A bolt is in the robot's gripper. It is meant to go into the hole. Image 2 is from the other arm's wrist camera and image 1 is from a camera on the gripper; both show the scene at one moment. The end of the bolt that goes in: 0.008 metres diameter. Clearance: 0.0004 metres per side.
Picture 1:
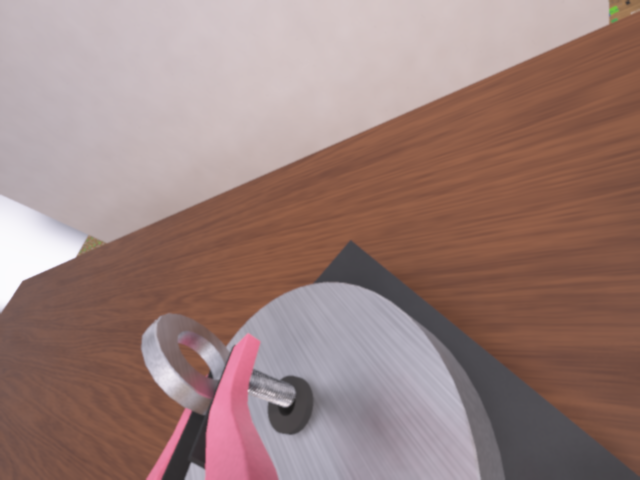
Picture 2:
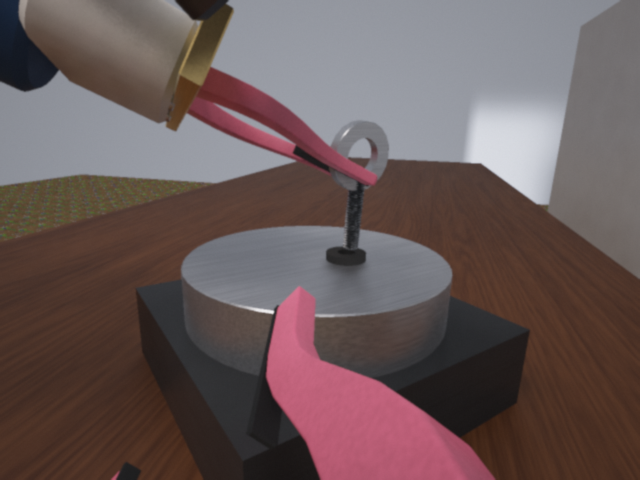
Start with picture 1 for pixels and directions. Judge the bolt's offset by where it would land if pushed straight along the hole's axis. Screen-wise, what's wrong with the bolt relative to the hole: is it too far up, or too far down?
It's too far up on the screen.

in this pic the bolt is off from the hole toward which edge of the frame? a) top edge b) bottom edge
a

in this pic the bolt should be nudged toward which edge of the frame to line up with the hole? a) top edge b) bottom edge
b

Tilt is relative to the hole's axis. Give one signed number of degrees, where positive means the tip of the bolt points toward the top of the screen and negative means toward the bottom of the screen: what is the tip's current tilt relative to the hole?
-4.2

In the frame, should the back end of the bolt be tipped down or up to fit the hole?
down

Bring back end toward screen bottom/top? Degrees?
Toward screen bottom, 4.2°

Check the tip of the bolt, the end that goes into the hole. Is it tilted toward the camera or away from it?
Away from it

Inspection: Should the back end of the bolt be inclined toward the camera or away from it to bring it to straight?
The back end should be inclined 5.7° away from the camera.

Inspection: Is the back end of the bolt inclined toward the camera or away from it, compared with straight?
The back end is inclined 5.7° toward the camera.

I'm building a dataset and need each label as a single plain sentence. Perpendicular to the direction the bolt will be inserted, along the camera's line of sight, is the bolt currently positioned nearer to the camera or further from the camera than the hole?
It is positioned nearer to the camera.

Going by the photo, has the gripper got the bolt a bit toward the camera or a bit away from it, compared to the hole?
A bit toward the camera, 3.1 mm.

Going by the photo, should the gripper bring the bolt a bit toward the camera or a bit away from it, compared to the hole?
A bit away from the camera, 3.1 mm.
